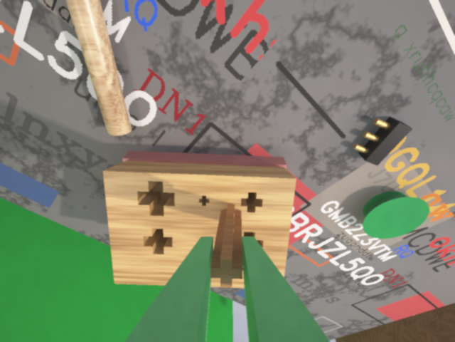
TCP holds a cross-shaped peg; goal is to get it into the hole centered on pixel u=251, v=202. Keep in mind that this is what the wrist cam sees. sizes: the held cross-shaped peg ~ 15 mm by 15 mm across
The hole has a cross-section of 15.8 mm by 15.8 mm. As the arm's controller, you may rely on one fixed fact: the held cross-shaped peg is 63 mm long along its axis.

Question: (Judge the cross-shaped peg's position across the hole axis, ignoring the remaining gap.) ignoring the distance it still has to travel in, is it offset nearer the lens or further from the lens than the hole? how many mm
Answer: further from the lens, 6.2 mm
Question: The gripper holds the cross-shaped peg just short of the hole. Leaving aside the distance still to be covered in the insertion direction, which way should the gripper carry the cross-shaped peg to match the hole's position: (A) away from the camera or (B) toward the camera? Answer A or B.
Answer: B
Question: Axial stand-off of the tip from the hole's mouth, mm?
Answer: 0.5 mm
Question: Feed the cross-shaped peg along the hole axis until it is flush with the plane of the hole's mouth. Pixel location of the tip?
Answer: (231, 213)
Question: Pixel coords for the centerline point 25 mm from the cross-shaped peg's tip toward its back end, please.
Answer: (229, 231)
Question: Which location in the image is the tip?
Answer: (231, 213)
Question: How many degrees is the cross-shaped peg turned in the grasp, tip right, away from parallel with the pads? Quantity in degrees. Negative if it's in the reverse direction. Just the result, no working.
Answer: +3
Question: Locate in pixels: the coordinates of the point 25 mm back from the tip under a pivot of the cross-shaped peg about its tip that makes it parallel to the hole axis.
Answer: (231, 231)
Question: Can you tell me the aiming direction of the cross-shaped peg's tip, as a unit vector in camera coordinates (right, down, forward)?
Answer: [0.05, -0.25, 0.97]
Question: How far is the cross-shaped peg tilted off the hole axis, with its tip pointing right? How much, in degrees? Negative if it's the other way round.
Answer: +3
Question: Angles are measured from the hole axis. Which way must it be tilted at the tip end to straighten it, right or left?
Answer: left
